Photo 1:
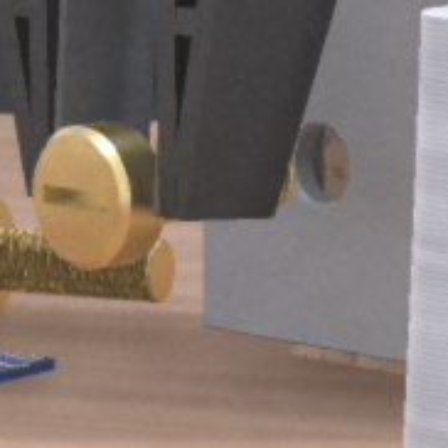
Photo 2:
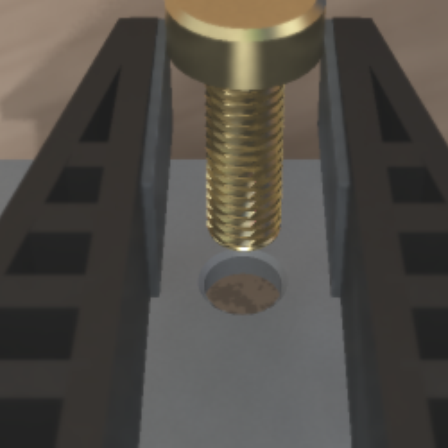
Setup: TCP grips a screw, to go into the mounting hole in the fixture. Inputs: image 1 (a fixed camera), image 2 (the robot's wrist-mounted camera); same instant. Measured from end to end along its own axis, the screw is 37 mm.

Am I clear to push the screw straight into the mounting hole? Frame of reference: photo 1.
Yes. It's lined up and straight, so guide it straight in.
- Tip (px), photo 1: (269, 172)
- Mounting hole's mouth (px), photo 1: (318, 165)
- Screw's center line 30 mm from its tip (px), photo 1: (111, 194)
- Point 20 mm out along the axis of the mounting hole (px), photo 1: (217, 180)
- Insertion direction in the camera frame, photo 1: [0.71, -0.22, 0.67]
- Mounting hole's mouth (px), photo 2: (242, 280)
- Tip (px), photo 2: (244, 226)
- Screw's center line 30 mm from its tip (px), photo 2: (245, 36)
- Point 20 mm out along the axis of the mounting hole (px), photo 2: (242, 164)
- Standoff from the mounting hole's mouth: 10 mm
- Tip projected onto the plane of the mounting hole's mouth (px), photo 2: (244, 280)
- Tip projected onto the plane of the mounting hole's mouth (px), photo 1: (317, 165)

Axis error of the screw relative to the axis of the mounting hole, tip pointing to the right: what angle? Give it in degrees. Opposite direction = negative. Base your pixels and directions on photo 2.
0

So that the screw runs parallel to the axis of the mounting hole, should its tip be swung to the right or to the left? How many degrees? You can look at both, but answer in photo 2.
0 degrees
